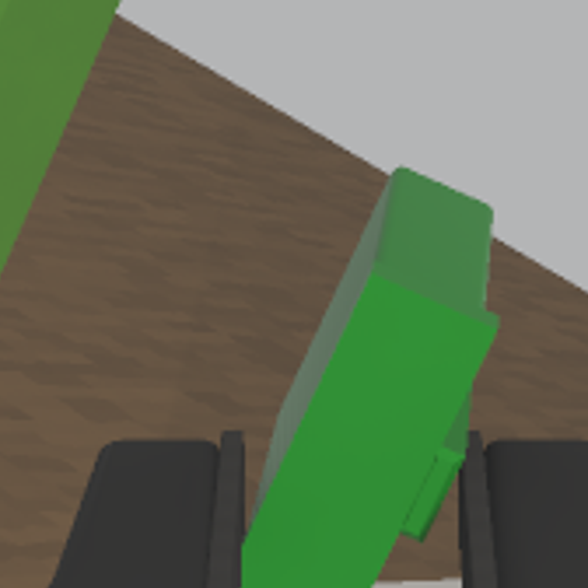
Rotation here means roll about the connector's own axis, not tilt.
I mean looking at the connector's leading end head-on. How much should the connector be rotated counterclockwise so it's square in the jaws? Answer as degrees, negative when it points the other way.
-24
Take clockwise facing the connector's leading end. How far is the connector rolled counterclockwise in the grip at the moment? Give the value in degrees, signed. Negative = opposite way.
24
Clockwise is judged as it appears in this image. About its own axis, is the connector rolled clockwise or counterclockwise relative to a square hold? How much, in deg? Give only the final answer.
24° clockwise
